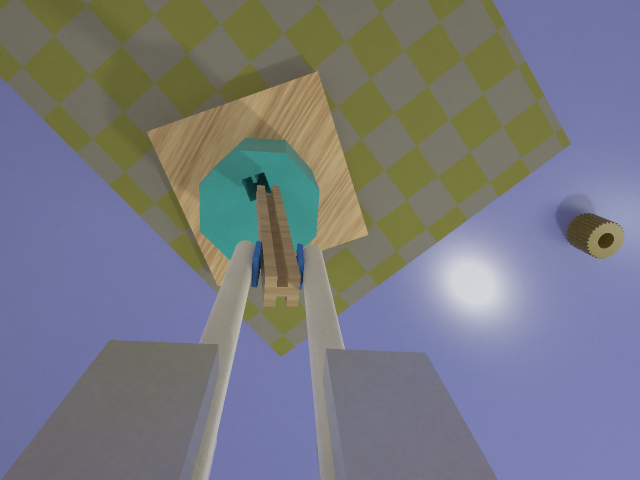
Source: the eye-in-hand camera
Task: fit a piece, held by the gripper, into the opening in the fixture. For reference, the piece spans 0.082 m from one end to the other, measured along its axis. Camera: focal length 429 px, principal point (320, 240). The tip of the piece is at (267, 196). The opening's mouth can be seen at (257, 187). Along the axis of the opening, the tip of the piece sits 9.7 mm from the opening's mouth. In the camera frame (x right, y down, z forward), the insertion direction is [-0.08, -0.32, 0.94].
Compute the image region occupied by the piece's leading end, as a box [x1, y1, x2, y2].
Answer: [256, 185, 278, 206]
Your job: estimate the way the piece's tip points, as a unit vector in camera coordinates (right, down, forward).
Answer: [-0.16, -0.42, 0.90]
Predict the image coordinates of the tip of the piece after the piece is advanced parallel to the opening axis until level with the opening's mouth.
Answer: (268, 191)
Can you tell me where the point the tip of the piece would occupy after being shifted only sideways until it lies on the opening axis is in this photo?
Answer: (255, 191)
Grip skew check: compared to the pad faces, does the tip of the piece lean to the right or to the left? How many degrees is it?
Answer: Left, 5.8°
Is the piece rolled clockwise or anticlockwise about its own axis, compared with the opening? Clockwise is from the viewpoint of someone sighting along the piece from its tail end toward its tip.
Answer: Clockwise
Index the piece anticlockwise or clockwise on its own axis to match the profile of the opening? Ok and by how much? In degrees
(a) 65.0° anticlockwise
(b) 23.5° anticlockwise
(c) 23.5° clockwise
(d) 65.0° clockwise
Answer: b
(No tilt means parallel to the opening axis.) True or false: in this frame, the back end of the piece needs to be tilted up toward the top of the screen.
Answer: True
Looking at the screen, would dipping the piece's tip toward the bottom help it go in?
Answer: Yes
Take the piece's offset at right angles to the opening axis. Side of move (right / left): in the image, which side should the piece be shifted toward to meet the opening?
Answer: Left
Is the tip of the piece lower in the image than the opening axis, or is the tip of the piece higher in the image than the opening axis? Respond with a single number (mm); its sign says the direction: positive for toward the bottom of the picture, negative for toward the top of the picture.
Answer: 2.0
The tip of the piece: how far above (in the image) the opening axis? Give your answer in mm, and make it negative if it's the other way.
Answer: -2.0
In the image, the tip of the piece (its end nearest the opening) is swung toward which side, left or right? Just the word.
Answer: left
